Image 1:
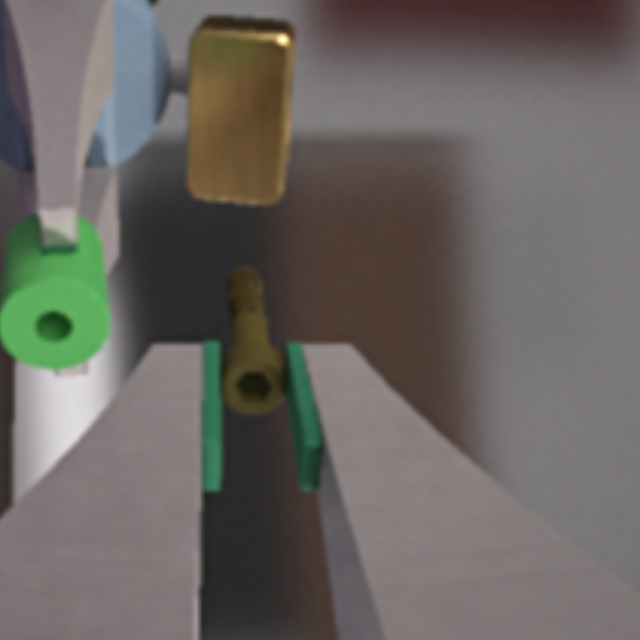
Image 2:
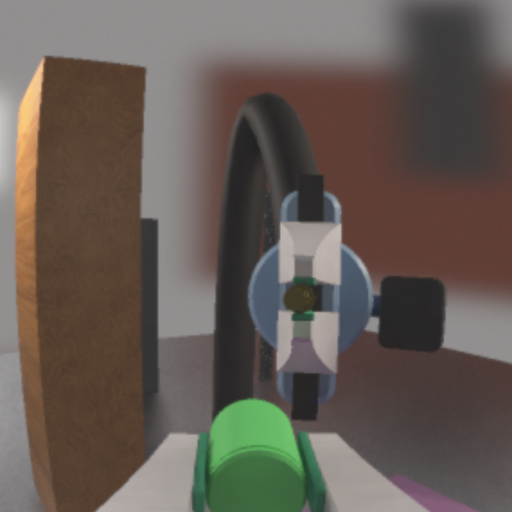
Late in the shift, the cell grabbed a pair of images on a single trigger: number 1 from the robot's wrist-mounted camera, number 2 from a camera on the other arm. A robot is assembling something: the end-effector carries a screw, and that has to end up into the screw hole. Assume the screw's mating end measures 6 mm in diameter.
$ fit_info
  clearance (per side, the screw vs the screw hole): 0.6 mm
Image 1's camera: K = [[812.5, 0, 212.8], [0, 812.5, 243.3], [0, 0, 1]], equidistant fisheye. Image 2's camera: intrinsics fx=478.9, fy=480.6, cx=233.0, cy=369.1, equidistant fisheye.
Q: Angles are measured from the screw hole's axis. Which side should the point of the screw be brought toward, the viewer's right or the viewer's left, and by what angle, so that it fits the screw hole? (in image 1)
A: The viewer's left, 8°
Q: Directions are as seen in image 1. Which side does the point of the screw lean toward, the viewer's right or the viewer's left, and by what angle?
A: The viewer's right, 8°
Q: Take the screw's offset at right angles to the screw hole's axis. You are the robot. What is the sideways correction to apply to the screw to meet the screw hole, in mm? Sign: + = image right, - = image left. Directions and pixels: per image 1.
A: -35.4 mm
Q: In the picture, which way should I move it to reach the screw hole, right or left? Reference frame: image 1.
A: left
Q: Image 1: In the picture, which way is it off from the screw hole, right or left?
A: right
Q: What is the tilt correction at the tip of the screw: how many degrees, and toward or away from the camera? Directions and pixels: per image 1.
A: 12° toward the camera
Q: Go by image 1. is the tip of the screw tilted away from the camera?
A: yes
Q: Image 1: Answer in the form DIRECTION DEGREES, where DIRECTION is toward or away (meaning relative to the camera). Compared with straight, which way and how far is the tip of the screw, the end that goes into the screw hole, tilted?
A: away 12
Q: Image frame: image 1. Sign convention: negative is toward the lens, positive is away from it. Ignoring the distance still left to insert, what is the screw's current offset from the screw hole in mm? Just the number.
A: -6.0
